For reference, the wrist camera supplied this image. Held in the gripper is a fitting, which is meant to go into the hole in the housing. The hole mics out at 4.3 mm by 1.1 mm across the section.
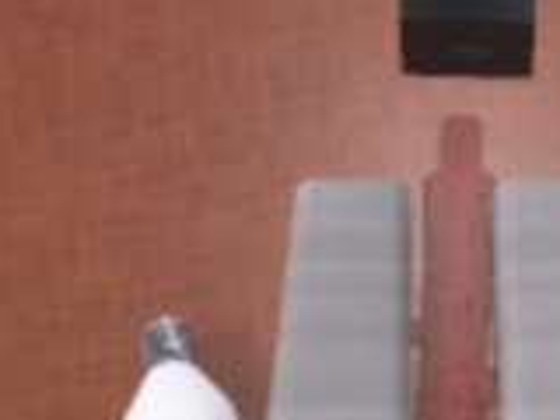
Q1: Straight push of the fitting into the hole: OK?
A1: Yes. It's lined up and straight, so push it straight in.

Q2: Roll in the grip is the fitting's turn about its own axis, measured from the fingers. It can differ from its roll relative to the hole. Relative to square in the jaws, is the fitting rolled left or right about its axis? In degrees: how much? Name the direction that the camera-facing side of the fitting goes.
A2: Unclear from this view: probably between 17° left and 18° right. I'd look again from closer, or from another side.

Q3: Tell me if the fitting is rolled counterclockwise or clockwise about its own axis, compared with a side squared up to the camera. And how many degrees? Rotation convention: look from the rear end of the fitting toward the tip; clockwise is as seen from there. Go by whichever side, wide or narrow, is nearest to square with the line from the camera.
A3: Unclear from this view: probably between 12° clockwise and 23° counterclockwise. A closer look or another angle would help.

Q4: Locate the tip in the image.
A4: [462, 116]

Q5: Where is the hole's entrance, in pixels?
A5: [466, 49]

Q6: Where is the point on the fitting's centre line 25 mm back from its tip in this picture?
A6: [452, 391]

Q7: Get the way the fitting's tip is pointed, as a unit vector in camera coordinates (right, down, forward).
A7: [0.06, -0.79, 0.62]

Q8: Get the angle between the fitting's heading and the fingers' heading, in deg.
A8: 3°

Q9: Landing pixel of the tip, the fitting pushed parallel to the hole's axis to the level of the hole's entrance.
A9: [465, 51]

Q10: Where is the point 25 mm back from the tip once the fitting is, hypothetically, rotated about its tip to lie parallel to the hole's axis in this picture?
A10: [451, 391]
